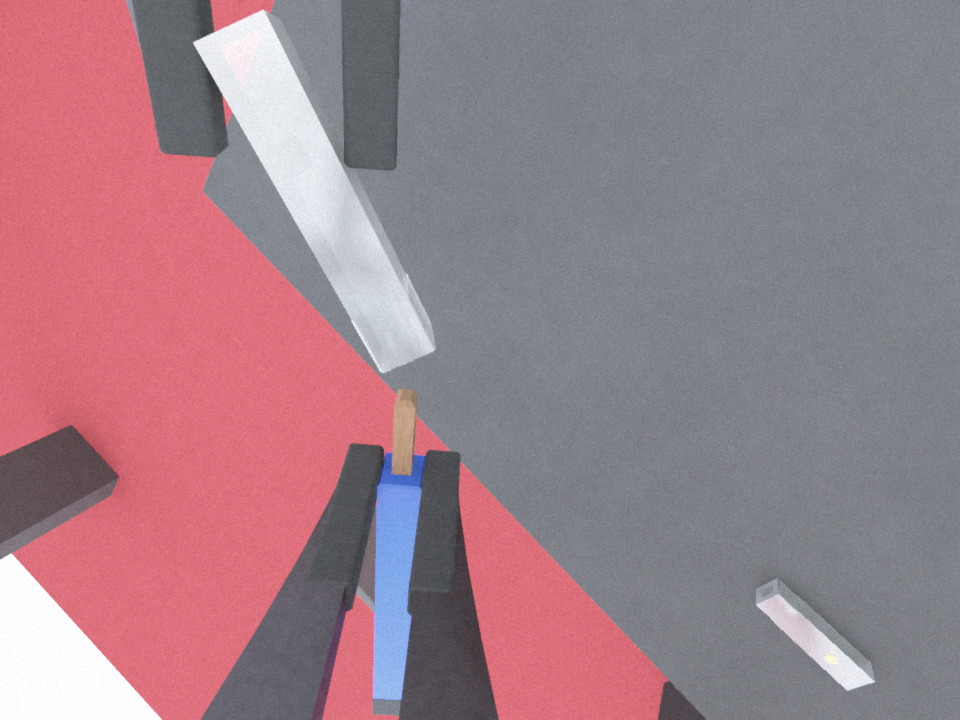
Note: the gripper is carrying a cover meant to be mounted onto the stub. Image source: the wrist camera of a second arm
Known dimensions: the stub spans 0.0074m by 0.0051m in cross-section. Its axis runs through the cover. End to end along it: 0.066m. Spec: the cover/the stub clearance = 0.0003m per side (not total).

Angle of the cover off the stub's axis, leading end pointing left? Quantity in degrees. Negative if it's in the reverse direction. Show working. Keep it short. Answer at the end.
Leading end at (407,347)
50 mm back along its center line: (290,124)
If it were straight, that would be at (419,105)
The difference has a component of 130.5 px left
At about 5.66 px/mm, that's 130.5 / 5.66 = 23.1 mm
Its tail end leans asin(23.1 / 50) = 28° that way, so its leading end points right
Answer: -28
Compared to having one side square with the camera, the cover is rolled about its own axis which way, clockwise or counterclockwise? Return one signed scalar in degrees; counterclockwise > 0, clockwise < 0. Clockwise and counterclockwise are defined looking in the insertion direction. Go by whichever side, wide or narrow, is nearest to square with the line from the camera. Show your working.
Across its leading end, its midline runs from (381,358) to (434,335)
Square to the camera, that would run from (381,360) to (433,334)
So it's rolled about 10° clockwise
Answer: -10
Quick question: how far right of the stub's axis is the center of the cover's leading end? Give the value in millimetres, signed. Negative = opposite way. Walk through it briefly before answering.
Leading end at (407,347), stub at (406,394)
Gap along the axis ≈ 15.7 mm
Pushed straight on, it lands at (404,404)
Its miss has a component of 1.2 px left
Scale that way ≈ 4.14 px/mm
Offset = 1.2 / 4.14 = 0.3 mm
Answer: -0.3
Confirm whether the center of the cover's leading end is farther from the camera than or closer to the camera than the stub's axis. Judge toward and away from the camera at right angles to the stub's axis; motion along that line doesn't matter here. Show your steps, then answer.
Leading end at (407,347), stub at (406,394)
Gap along the axis ≈ 15.7 mm
Pushed straight on, it lands at (404,404)
Its miss has a component of 9.7 px closer to the camera
Scale that way ≈ 2.31 px/mm
Offset = 9.7 / 2.31 = 4.2 mm
Answer: closer
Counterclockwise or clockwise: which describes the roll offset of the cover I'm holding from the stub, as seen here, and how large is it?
Counterclockwise, 9°.
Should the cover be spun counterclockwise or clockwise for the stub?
Clockwise
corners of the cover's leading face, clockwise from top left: (381,344), (431,322), (436,350), (381,374)
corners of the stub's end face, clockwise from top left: (402,389), (412,389), (410,400), (400,399)
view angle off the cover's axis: 66°
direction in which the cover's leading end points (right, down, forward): [0.36, 0.80, 0.48]
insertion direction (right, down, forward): [-0.11, 0.86, 0.49]
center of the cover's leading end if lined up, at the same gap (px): (409,338)
